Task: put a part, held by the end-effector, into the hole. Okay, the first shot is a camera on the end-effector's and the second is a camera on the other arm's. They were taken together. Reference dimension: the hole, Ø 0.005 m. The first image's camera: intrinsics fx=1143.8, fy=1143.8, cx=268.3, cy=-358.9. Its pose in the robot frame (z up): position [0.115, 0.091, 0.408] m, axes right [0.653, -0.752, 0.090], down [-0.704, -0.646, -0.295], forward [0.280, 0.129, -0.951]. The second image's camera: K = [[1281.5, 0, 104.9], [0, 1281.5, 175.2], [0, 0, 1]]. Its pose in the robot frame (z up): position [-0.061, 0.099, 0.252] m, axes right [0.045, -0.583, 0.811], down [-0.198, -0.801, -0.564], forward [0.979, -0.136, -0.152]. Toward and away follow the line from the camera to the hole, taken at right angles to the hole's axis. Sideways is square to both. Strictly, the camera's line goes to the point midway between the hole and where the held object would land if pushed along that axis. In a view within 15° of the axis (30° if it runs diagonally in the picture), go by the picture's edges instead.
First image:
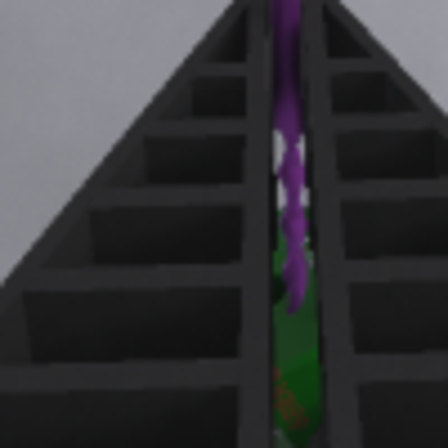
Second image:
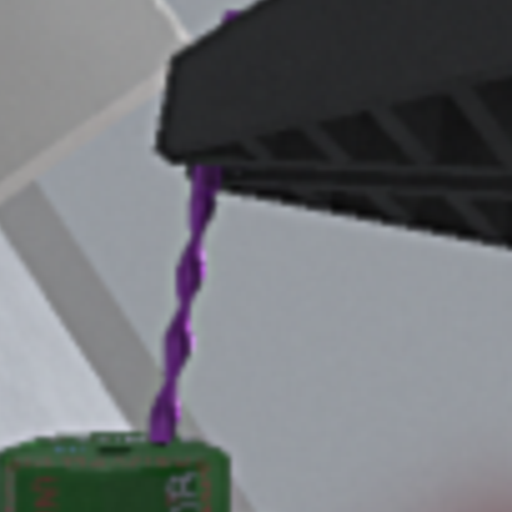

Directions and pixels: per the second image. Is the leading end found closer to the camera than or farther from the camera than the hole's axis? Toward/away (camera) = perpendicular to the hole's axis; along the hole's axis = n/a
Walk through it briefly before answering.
The second image: leading end at [159, 443], hole at [114, 450]
The first image: leading end at [295, 304], hole at [271, 289]
Let g be the gap along the axis, d the offset away from the second image's camera, and s the offset to the right in the second image
s ≈ 5.8 mm
In the second image it looks 0.7 mm out along the axis: 0.98 g + 0.17 d = 0.7
In the first image it looks 1.8 mm across the axis (right is positive): 0.99 d + 0.13 s = 1.8
Solving: g = 0.5 mm, d = 1.1 mm
Answer: farther

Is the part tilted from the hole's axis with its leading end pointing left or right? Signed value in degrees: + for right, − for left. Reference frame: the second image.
-11

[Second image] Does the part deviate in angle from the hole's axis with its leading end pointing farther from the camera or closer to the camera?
closer

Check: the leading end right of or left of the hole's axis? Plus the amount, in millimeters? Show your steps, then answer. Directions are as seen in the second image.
Leading end at [159, 443], hole at [114, 450]
Gap along the axis ≈ 0.6 mm
Pushed straight in, it lands at [159, 448]
Its miss has a component of 45.1 px right
Scale that way ≈ 7.75 px/mm
Offset = 45.1 / 7.75 = 5.8 mm
Answer: 5.8 mm right
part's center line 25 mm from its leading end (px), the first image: [291, 180]
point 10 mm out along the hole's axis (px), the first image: [245, 247]
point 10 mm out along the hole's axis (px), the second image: [113, 372]
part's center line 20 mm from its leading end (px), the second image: [186, 297]
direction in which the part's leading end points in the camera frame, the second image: [-0.19, 0.92, -0.35]
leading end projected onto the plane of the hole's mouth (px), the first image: [296, 306]
